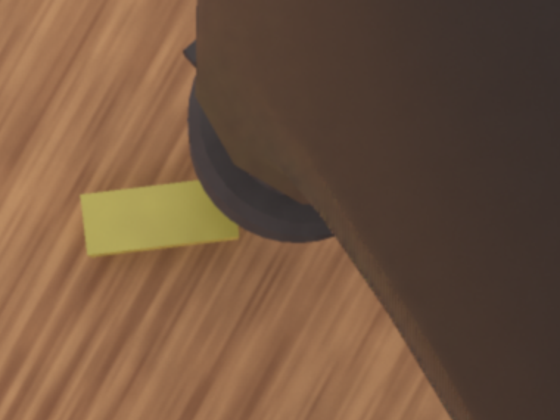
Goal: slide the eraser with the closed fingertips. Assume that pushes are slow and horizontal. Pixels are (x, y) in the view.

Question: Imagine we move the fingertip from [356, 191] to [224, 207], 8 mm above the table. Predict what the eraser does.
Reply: It slides along with almost no turn.
